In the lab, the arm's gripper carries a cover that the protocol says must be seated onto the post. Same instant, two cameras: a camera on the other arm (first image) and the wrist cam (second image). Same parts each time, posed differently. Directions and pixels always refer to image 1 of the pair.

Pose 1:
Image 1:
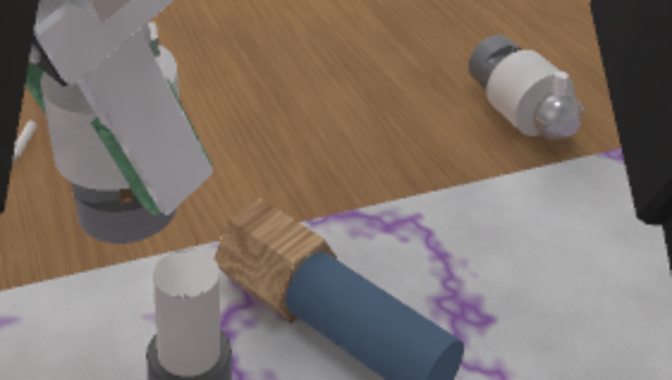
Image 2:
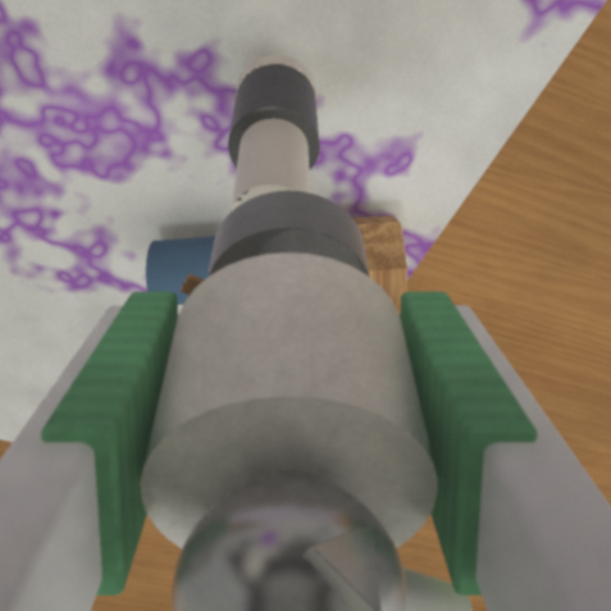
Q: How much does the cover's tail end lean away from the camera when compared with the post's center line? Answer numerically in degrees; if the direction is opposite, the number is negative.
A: -2
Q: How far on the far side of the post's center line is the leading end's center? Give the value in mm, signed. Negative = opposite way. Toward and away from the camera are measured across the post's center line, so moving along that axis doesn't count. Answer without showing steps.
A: -5.0
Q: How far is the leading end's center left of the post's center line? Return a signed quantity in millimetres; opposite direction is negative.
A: 14.4
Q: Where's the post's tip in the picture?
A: (186, 272)
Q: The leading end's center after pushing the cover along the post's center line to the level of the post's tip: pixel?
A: (133, 291)
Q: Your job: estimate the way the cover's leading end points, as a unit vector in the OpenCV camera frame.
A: [0.03, 0.87, 0.49]
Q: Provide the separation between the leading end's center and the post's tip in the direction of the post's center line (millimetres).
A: 28.5 mm

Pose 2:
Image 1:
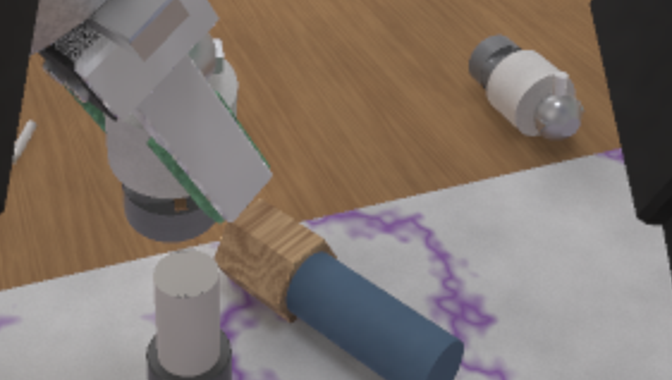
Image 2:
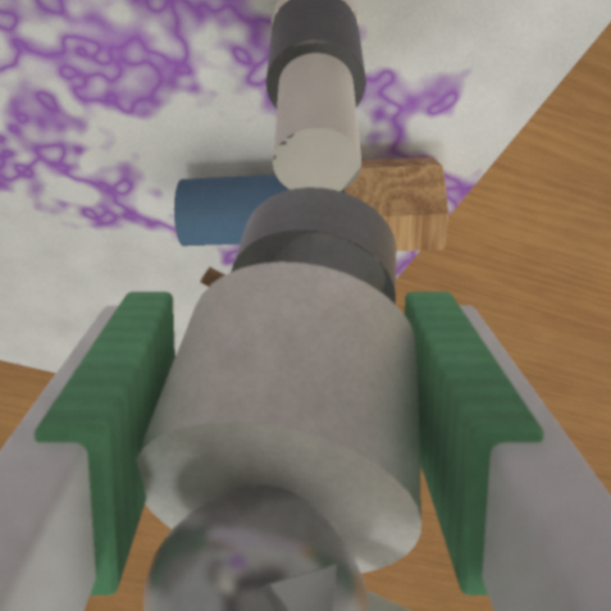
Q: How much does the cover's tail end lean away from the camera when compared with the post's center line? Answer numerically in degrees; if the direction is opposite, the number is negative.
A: -9
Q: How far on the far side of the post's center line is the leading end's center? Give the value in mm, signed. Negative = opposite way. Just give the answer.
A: -2.0
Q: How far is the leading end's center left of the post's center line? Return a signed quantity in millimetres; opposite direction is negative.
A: 2.9
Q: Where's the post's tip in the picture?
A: (186, 272)
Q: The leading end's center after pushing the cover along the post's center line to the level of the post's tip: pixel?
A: (176, 279)
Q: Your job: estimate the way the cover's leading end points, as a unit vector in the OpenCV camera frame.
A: [-0.05, 0.81, 0.59]
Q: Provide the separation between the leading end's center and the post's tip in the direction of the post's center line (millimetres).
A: 26.1 mm
